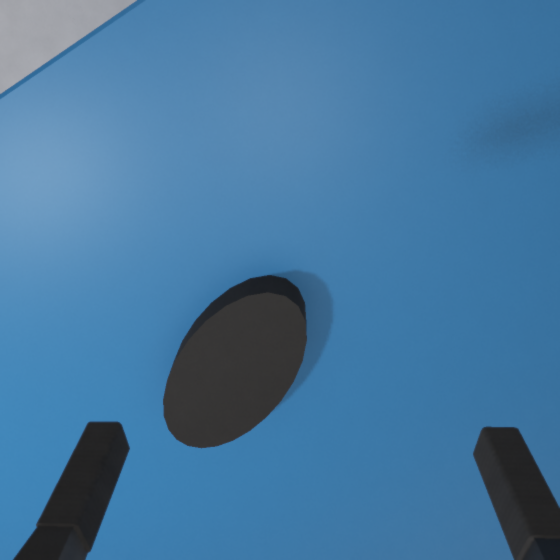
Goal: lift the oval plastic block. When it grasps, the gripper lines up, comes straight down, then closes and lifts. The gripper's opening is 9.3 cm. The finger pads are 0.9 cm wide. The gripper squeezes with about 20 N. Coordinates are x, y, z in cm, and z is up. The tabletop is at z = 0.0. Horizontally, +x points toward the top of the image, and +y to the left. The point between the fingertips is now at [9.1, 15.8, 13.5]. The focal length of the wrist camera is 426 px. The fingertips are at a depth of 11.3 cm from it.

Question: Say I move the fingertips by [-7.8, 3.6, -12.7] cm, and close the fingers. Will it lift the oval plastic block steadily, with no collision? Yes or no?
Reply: Yes

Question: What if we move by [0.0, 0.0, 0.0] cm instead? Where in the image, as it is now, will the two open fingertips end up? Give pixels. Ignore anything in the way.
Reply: [126, 435] and [476, 441]

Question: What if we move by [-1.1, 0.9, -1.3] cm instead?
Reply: [119, 423] and [422, 427]
